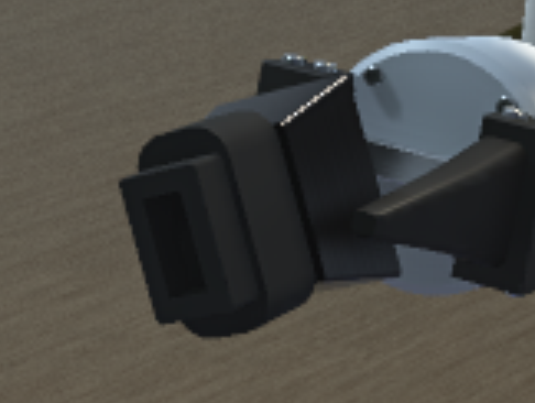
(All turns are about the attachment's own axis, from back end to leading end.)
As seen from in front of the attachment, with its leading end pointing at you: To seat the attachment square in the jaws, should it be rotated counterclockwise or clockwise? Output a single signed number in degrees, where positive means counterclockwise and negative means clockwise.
-26

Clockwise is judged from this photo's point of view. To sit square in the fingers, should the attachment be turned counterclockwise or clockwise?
Clockwise
